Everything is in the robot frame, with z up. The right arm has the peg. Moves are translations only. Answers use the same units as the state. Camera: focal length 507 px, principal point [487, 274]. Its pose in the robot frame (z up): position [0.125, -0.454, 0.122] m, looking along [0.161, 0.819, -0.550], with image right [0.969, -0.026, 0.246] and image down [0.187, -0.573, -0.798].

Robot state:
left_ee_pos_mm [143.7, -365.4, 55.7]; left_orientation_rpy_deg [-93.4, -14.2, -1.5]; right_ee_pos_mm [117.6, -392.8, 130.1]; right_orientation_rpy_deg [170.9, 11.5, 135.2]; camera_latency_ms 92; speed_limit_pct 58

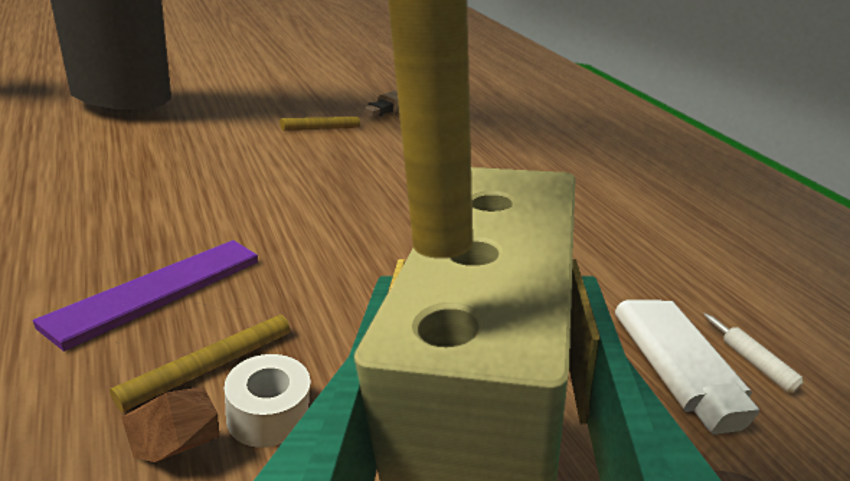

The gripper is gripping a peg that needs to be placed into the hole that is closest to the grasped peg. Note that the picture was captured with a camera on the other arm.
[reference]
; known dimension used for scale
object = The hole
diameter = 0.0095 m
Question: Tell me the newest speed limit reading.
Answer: 58%
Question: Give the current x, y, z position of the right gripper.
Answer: [117.6, -392.8, 130.1]
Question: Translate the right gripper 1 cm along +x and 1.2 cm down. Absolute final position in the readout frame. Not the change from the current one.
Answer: [127.6, -392.8, 118.1]
